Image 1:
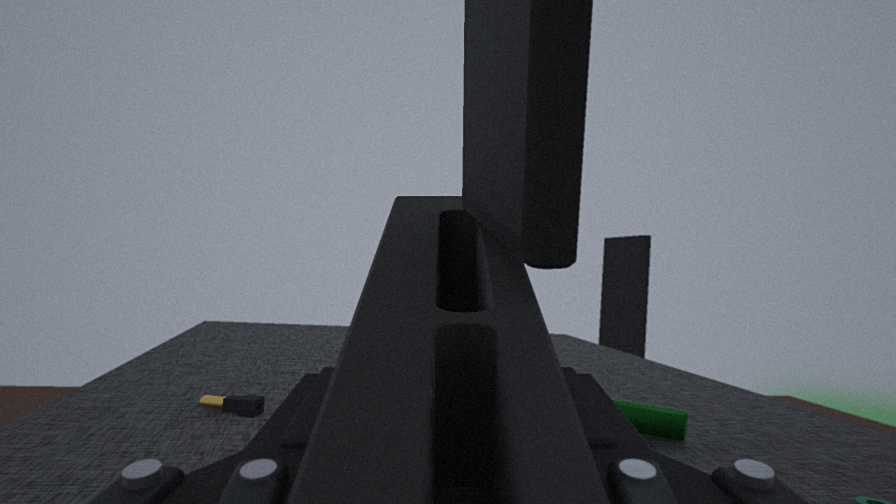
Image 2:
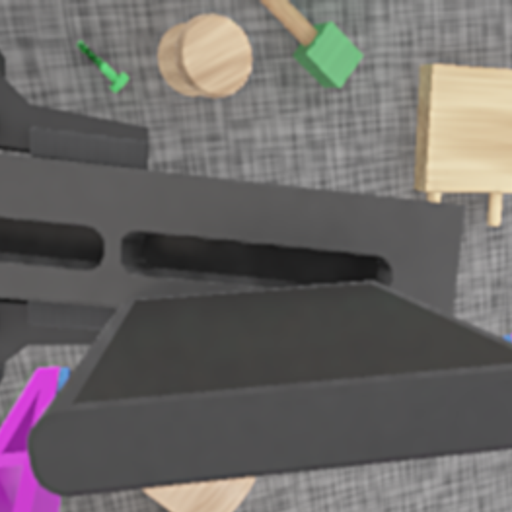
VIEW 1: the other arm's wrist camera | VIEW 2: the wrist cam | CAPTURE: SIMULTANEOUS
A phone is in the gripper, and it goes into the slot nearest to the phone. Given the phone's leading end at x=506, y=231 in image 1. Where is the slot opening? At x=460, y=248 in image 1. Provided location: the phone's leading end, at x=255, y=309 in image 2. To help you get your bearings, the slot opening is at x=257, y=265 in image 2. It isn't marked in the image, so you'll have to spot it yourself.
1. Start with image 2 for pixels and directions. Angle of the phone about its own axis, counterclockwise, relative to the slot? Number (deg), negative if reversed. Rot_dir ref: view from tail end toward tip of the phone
9
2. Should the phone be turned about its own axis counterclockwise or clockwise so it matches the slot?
Clockwise
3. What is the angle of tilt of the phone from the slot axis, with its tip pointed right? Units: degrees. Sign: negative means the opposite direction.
-6
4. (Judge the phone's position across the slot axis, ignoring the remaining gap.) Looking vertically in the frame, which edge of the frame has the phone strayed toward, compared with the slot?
The bottom edge
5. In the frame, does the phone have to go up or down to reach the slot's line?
It has to go up in the frame.
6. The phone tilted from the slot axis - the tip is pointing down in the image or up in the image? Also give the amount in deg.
Up, 1°
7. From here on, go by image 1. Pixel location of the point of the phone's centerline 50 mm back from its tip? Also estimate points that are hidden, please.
x=513, y=8
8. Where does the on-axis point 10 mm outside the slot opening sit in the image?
x=461, y=208
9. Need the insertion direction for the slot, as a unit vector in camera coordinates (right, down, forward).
[0.00, 0.94, 0.34]
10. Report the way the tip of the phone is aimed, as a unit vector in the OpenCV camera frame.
[-0.01, 0.97, 0.25]
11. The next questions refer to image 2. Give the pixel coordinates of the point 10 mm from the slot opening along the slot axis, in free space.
x=256, y=267
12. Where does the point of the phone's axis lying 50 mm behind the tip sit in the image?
x=270, y=336
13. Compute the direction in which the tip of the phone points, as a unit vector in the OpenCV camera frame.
[-0.19, -0.27, 0.94]
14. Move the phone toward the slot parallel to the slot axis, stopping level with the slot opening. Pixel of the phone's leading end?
x=256, y=308
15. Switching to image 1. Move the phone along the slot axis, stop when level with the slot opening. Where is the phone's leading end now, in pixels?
x=506, y=247
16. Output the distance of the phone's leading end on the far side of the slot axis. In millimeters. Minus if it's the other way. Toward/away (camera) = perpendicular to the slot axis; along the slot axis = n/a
1
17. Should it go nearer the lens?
Yes
